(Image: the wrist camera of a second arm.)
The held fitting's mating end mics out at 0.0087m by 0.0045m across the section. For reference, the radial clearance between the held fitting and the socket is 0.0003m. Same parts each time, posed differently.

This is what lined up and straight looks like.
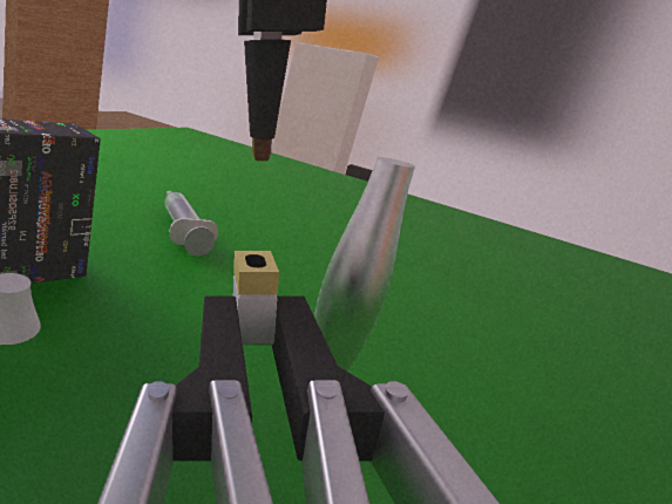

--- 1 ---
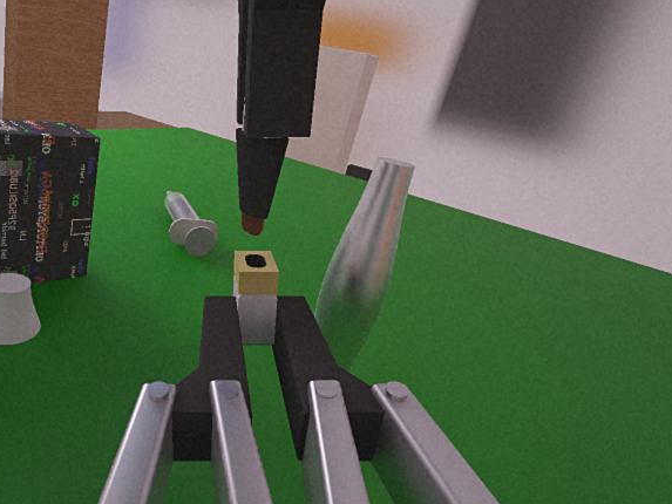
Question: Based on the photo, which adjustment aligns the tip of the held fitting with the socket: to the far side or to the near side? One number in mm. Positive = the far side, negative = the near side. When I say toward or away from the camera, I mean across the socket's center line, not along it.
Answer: -8.5

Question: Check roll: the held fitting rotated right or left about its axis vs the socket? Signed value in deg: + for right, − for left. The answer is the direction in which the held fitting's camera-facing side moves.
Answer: 25
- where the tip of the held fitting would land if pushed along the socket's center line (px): (250, 249)

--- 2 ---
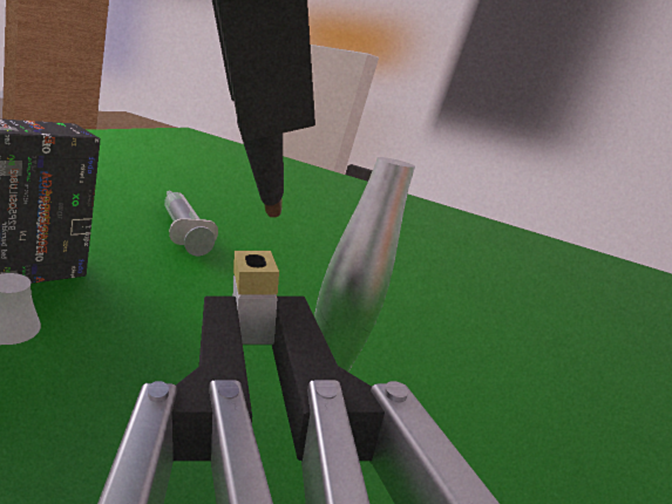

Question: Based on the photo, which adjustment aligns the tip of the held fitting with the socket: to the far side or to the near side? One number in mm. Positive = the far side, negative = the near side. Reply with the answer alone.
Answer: -1.1

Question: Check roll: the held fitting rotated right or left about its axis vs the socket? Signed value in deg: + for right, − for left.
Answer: -12
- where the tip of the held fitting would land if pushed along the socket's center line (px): (271, 260)

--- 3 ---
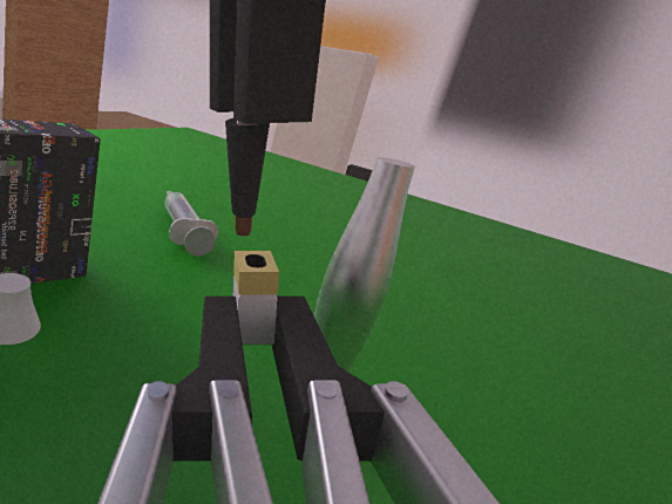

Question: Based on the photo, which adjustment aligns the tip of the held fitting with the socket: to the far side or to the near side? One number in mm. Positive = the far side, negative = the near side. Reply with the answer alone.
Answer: 5.4

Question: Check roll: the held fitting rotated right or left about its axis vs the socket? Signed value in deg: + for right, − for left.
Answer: -5
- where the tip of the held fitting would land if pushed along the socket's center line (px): (241, 268)

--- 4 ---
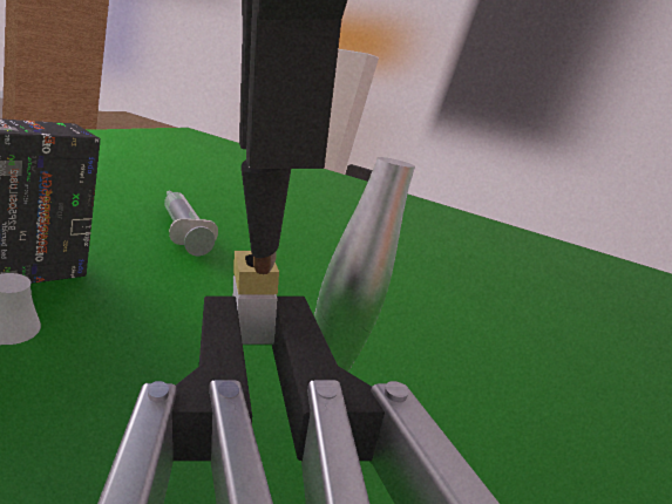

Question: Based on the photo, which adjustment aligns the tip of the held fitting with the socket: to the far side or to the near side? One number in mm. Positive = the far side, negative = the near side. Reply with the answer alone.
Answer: 10.1

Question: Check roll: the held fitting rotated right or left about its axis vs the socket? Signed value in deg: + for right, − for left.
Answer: -26
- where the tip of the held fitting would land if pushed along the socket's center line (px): (264, 276)

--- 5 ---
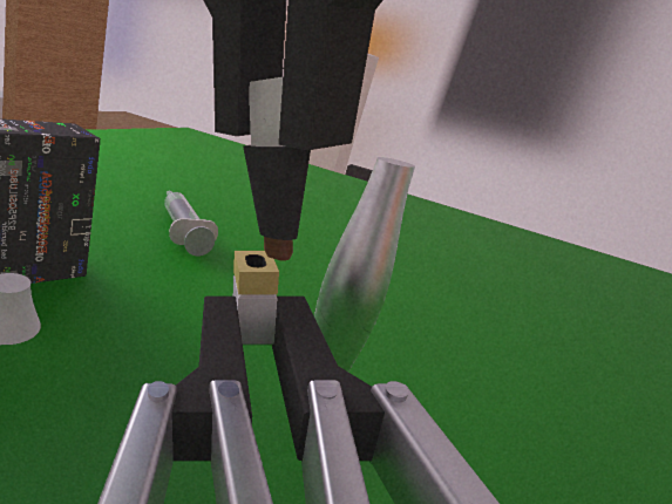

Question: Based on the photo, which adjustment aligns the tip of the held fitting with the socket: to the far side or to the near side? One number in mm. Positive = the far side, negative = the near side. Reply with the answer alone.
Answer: 9.2

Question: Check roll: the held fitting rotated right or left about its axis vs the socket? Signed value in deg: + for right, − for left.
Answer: 34
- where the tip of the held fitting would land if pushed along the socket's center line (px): (277, 276)

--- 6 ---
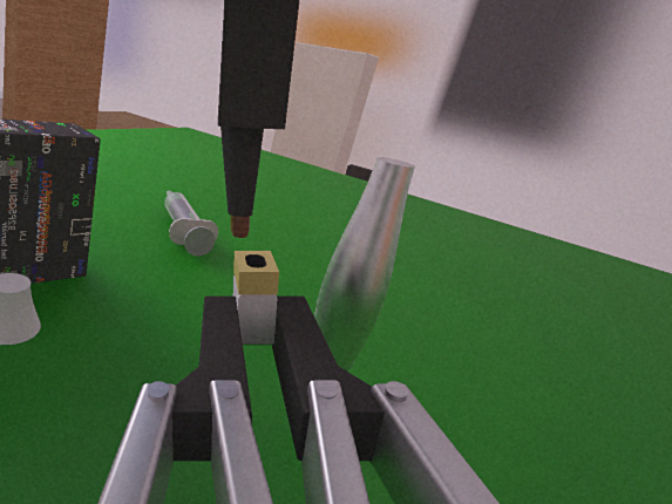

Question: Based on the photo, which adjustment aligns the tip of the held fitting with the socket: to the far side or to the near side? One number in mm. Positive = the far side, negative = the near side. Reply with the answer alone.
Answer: 4.9

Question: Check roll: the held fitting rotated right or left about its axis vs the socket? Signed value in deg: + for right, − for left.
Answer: 3
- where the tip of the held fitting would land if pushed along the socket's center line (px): (238, 267)

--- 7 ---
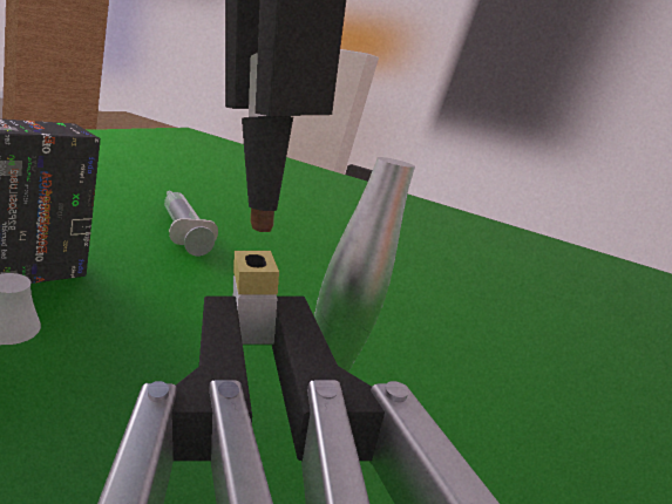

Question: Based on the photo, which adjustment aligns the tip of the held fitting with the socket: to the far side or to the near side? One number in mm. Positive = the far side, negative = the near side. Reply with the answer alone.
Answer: 6.1

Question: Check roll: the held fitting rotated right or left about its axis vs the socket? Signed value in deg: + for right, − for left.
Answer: 14
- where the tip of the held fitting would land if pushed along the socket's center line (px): (259, 270)
